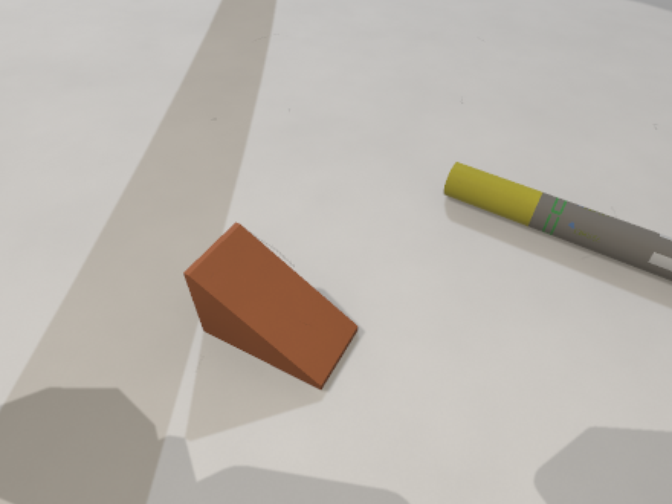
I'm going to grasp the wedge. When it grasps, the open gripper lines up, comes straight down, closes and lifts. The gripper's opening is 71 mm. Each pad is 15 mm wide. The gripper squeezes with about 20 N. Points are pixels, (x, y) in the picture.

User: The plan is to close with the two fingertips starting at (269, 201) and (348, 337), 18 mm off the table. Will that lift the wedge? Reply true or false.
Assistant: false
